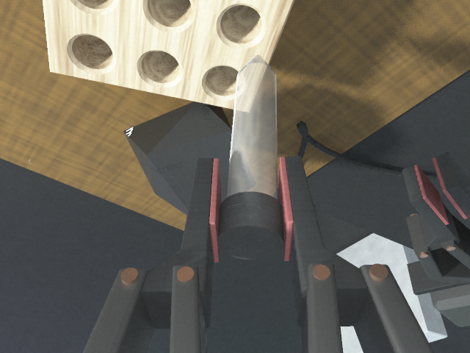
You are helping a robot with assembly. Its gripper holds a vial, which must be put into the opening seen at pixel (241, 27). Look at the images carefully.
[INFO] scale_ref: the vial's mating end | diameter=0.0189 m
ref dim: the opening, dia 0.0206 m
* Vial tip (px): (257, 58)
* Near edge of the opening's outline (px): (240, 7)
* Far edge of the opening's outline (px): (242, 45)
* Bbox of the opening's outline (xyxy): [220, 7, 262, 45]
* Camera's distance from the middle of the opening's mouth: 21.1 cm
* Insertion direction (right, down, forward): [0.00, -0.78, 0.62]
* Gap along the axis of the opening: 7.0 mm
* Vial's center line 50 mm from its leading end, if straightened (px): (261, 128)
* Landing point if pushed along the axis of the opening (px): (256, 50)

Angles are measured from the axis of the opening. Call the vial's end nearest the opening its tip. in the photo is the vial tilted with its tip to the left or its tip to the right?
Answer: right

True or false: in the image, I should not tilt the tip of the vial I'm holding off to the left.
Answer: False

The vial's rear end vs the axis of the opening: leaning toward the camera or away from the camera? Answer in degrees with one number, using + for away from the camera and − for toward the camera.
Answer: -1

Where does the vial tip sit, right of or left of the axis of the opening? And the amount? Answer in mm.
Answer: Right, 7.4 mm

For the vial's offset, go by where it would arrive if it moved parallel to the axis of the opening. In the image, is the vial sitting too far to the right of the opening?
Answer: Yes

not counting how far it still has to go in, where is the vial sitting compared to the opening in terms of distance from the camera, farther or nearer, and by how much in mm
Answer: farther, 13.4 mm

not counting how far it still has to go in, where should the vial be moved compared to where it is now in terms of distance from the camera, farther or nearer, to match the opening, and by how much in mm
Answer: nearer, 13.4 mm
